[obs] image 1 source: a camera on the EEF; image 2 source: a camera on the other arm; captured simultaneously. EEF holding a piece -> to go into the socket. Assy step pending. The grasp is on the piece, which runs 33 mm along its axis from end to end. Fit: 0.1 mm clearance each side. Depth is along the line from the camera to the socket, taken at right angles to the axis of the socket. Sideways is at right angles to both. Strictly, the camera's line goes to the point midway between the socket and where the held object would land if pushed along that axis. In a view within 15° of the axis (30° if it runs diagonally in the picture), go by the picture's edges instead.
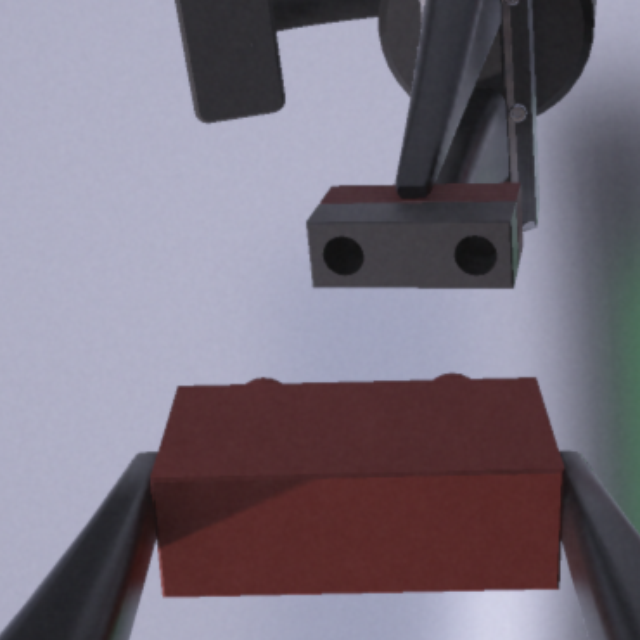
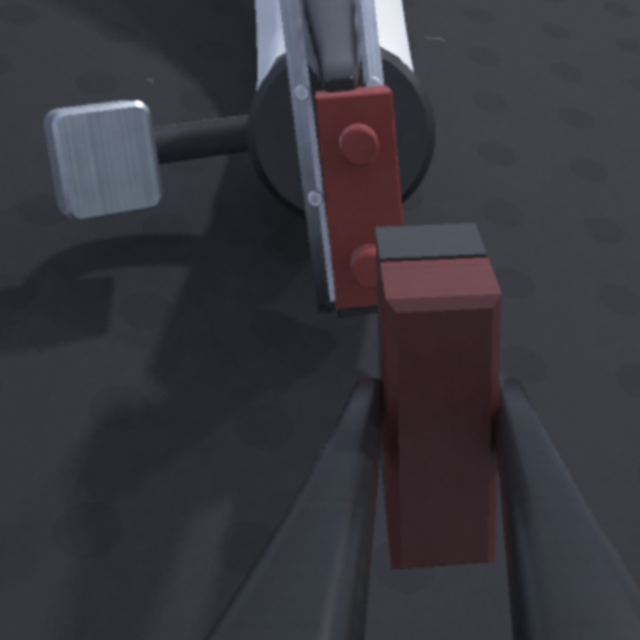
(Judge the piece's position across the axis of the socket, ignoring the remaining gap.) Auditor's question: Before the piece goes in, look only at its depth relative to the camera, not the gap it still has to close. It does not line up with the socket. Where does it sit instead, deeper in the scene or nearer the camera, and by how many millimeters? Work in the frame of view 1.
Nearer the camera, 7 mm

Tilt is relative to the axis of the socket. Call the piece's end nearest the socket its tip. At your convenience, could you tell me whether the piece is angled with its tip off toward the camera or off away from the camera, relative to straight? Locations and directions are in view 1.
Away

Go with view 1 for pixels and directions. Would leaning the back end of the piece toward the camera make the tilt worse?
Yes

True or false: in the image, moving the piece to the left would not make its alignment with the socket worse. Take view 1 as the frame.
True

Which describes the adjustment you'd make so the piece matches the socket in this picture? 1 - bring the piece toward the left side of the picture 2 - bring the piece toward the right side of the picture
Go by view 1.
1

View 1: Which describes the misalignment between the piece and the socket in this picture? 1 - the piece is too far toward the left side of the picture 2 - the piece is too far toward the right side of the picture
2

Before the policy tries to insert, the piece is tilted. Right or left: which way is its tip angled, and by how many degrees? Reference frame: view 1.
Left, 10.7 degrees

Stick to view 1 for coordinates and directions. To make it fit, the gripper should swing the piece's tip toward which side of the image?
Right

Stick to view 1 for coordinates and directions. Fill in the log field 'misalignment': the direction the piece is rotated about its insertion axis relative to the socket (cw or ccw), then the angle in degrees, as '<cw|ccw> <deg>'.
cw 3.2

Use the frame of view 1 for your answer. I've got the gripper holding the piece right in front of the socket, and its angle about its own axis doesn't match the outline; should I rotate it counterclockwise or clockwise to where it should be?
Rotate it 3.2° counterclockwise.

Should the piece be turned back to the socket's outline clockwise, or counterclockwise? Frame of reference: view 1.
counterclockwise
